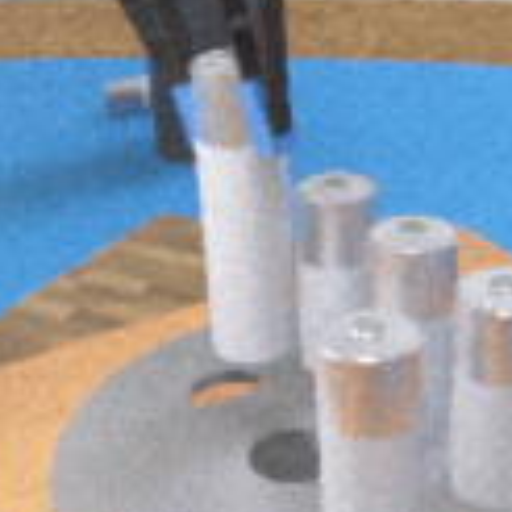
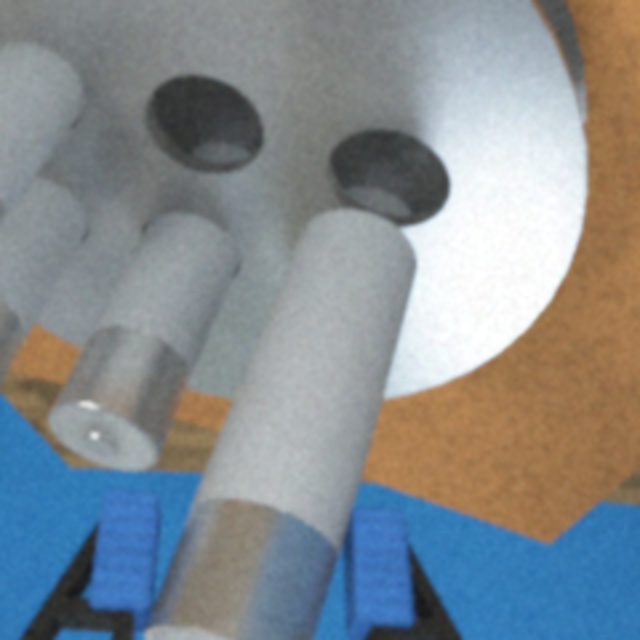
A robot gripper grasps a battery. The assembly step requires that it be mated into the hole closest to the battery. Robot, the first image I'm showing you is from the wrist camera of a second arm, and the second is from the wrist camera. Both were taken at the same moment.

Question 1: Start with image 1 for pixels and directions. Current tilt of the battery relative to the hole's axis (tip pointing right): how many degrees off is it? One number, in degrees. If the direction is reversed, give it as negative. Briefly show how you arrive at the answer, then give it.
Tip at (254, 343)
50 mm back along its center line: (240, 130)
If it were straight, that would be at (238, 129)
The difference has a component of 1.6 px right
At about 4.97 px/mm, that's 1.6 / 4.97 = 0.3 mm
Its back end leans asin(0.3 / 50) = 0° that way
=> 0
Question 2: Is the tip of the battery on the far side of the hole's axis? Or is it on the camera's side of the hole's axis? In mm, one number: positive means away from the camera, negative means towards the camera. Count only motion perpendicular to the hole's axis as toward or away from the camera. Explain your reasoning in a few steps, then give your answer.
Image 1: tip at (254, 343), hole at (229, 392)
Image 2: tip at (358, 254), hole at (388, 180)
Let g be the gap along the axis, d the offset away from image 1's camera, and s the offset to the right in image 1
s ≈ 6.6 mm
In image 1 it looks 10.4 mm out along the axis: 0.85 g + 0.53 d - 0.01 s = 10.4
In image 2 it looks -1.1 mm across the axis (right is positive): 0.89 d - 0.46 s = -1.1
Solving: g = 11.0 mm, d = 2.2 mm
=> 2.2
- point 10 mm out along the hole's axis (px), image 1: (225, 354)
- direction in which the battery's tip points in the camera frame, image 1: [0.02, 0.82, 0.58]
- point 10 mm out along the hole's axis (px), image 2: (376, 220)
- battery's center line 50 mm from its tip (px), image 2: (260, 544)
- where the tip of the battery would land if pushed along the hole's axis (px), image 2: (372, 210)
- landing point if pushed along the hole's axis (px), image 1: (258, 385)
